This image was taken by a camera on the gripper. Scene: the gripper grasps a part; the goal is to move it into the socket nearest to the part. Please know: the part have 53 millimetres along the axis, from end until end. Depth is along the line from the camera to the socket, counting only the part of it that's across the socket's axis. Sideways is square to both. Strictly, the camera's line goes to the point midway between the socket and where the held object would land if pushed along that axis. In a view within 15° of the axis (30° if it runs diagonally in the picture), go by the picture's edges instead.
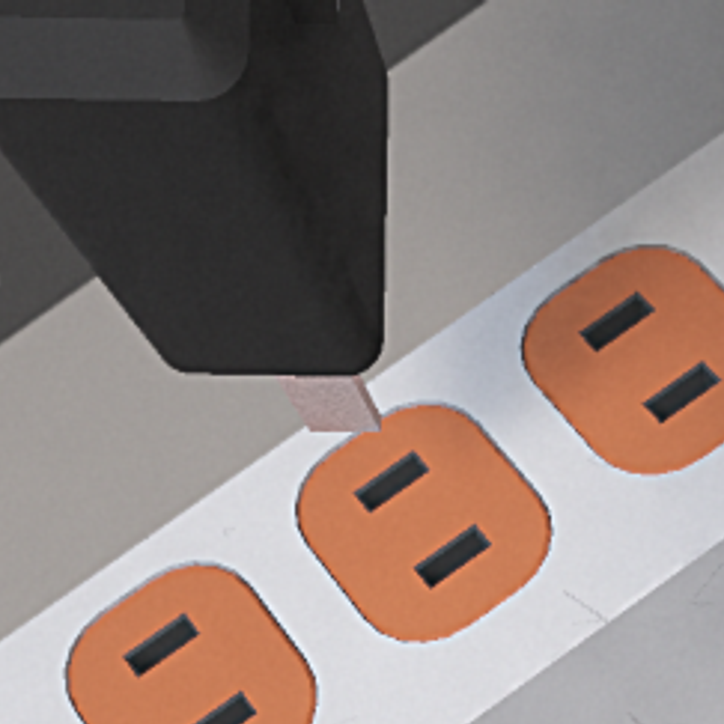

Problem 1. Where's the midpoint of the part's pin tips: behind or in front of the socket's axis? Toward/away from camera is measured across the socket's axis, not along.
in front
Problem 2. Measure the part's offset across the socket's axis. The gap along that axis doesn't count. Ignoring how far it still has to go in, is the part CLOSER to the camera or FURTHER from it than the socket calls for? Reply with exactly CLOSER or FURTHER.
CLOSER
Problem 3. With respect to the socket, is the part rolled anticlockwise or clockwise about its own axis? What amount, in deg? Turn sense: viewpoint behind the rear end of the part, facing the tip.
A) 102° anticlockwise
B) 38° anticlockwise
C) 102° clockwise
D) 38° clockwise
D
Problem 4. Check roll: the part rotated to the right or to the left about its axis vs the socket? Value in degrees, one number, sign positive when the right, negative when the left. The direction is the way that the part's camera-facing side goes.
-38
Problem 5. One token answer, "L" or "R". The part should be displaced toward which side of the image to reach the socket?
L
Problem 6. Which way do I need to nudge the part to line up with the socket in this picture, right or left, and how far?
Left, 1.0 mm
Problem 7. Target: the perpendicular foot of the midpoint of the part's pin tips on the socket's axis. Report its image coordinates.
[309, 305]
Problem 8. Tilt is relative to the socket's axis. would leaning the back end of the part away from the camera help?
yes
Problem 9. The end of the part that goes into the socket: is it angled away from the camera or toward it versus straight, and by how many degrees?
Away from the camera, 16°
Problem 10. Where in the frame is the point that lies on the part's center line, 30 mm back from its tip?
[227, 125]
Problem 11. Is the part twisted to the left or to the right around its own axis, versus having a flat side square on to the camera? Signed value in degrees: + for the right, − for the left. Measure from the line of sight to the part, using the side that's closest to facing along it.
-29
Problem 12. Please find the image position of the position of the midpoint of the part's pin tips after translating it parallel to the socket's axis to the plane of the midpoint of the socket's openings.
[454, 561]
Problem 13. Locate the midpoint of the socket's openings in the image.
[421, 518]
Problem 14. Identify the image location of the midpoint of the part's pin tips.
[348, 354]
